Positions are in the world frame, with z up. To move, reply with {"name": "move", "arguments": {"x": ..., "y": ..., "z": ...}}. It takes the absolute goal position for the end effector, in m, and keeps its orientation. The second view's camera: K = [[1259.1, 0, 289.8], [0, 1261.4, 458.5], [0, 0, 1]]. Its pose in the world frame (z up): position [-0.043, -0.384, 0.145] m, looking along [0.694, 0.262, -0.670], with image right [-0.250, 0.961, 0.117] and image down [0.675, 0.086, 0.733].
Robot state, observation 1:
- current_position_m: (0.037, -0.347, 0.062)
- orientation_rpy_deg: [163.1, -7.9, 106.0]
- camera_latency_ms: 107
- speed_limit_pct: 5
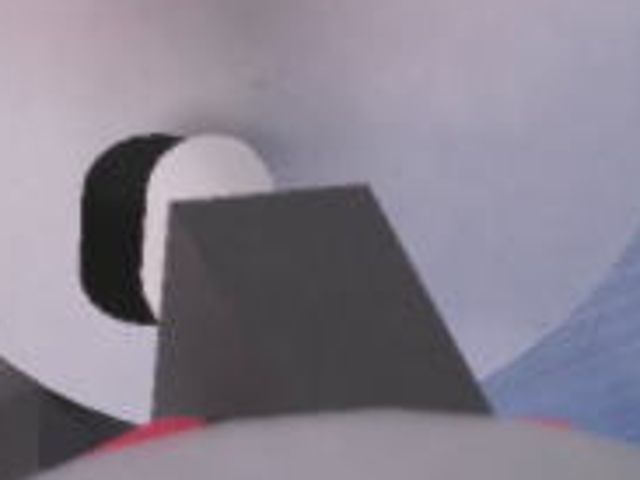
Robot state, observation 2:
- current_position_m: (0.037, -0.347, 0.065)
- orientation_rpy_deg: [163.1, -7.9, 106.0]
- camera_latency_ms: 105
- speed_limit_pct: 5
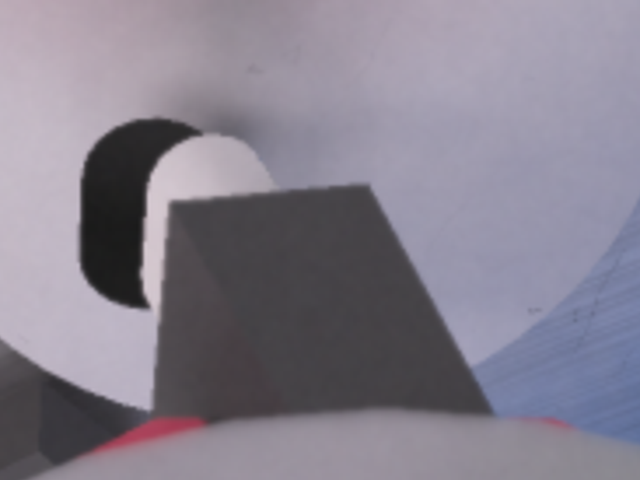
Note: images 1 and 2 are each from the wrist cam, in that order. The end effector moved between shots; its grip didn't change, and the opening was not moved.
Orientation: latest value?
[163.1, -7.9, 106.0]
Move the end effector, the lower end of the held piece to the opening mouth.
{"name": "move", "arguments": {"x": 0.041, "y": -0.352, "z": 0.060}}
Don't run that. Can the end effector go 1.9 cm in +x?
{"name": "move", "arguments": {"x": 0.056, "y": -0.347, "z": 0.065}}
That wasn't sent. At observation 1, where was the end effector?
(0.037, -0.347, 0.062)
